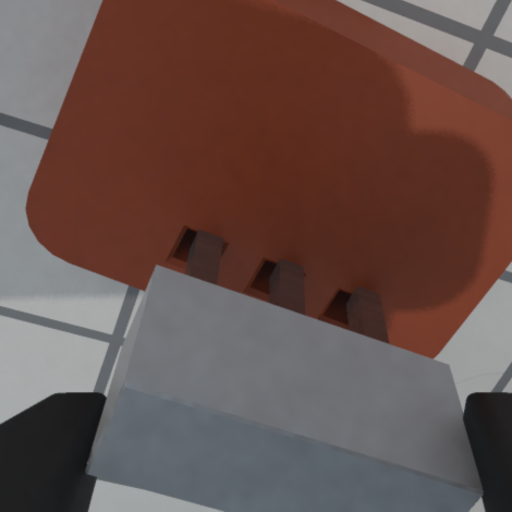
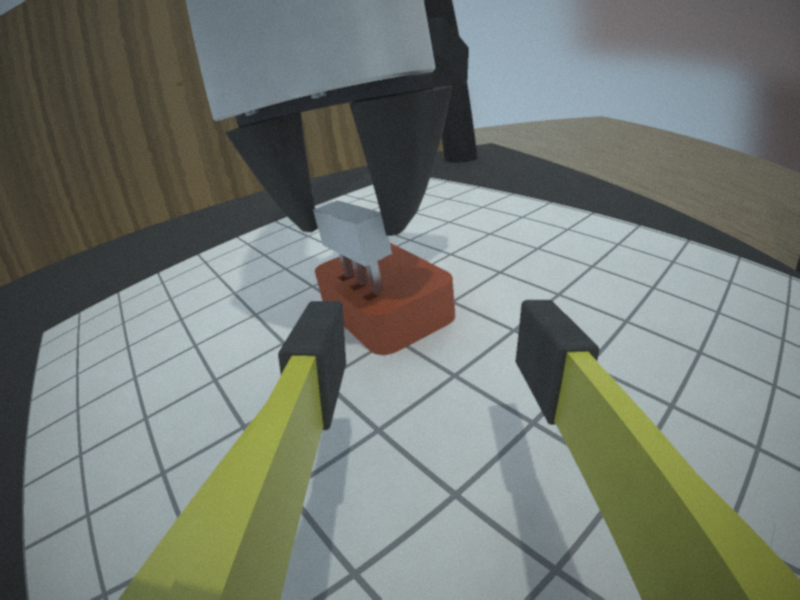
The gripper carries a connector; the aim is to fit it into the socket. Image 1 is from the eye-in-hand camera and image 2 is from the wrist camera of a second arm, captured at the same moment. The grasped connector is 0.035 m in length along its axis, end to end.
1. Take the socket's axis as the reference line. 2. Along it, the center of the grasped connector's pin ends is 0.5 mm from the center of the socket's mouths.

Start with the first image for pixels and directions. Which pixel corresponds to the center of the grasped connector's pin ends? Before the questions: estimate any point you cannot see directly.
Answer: (286, 271)
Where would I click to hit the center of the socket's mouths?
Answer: (274, 283)
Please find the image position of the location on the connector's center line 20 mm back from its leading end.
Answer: (287, 375)
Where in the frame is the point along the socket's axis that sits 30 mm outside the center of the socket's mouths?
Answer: (280, 454)
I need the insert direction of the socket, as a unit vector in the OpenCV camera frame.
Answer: [-0.04, -0.47, 0.88]
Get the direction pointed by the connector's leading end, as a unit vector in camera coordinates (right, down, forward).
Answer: [0.00, -0.49, 0.87]
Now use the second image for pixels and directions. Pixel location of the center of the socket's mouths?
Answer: (357, 285)
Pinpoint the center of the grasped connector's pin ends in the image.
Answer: (363, 282)
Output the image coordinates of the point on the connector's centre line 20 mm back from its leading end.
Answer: (353, 242)
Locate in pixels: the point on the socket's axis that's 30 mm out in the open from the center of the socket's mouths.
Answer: (344, 223)
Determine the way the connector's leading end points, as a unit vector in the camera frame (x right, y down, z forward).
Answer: [0.17, 0.84, 0.51]
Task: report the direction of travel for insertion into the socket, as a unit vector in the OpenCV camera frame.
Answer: [0.13, 0.84, 0.52]
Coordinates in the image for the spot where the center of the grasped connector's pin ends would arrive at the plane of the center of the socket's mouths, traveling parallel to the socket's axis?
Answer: (363, 283)
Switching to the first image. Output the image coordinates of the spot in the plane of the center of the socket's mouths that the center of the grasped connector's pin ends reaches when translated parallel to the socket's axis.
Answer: (286, 269)
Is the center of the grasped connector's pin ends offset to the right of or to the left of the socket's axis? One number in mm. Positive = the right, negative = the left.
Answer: +1.8
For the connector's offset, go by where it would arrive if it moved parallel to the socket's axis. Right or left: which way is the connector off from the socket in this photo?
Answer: It's off to the right.
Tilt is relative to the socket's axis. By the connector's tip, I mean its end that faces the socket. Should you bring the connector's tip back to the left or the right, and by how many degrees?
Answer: The left, 2°
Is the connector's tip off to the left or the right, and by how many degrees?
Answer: The right, 2°
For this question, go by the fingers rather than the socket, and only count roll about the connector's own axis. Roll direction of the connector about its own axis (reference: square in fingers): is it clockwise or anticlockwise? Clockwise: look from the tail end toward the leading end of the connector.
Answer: Clockwise
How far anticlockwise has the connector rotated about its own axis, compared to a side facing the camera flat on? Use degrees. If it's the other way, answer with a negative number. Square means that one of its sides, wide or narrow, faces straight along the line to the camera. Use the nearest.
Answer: -24
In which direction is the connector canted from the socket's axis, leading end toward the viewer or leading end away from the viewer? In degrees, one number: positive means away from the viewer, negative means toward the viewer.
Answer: -1
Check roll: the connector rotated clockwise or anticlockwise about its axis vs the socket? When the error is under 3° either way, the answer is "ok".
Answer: Anticlockwise
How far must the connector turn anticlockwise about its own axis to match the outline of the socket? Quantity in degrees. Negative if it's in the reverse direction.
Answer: -4
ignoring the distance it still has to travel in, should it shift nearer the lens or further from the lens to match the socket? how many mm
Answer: further from the lens, 2.2 mm
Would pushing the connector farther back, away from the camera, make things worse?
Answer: No
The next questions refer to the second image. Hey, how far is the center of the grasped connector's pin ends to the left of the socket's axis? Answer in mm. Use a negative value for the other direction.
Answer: -2.8
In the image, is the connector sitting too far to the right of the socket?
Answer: Yes
